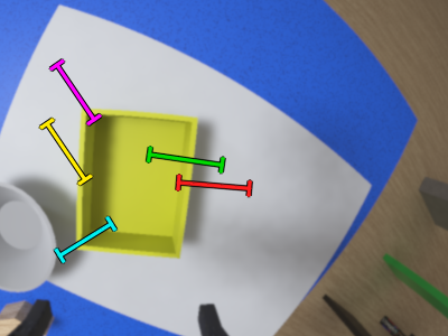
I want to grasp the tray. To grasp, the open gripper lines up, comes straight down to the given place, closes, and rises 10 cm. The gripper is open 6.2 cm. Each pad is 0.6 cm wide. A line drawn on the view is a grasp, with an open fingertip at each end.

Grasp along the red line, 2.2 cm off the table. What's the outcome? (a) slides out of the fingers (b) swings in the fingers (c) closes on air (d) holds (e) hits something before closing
d
